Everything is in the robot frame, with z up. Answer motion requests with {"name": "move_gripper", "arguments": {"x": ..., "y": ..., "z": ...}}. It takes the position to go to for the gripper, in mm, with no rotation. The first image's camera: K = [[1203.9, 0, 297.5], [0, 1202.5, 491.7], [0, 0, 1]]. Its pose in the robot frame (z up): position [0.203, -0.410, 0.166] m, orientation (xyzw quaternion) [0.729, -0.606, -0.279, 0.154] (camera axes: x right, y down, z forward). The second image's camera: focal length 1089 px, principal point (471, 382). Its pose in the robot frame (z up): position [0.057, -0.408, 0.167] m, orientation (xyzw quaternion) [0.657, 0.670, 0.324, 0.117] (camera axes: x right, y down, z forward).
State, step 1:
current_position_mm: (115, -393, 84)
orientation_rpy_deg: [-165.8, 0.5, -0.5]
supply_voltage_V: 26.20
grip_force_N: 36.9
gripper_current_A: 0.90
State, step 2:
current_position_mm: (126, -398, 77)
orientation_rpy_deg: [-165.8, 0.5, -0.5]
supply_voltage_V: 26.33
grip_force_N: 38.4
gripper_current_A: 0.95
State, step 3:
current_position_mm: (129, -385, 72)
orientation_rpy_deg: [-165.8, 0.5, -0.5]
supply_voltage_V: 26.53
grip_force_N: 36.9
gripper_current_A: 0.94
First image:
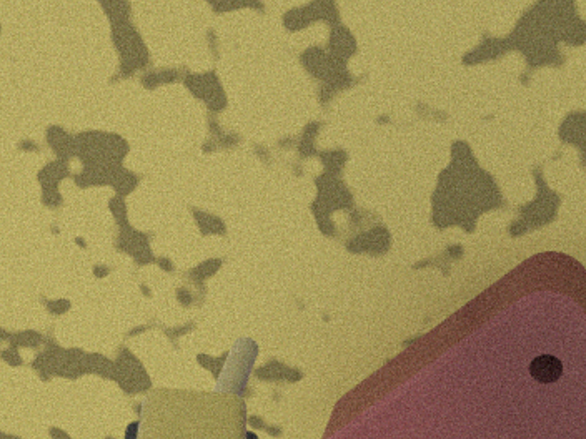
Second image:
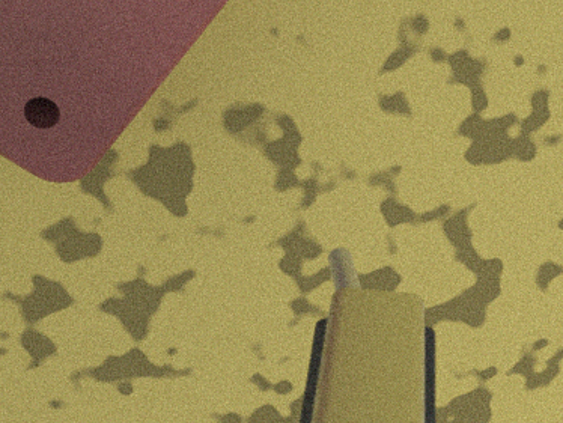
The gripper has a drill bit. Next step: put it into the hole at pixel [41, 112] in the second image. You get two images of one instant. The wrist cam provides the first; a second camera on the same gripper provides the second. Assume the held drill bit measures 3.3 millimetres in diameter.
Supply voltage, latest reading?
26.53 V
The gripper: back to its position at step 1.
{"name": "move_gripper", "arguments": {"x": 115, "y": -393, "z": 84}}
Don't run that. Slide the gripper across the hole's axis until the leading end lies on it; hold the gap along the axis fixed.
{"name": "move_gripper", "arguments": {"x": 120, "y": -422, "z": 72}}
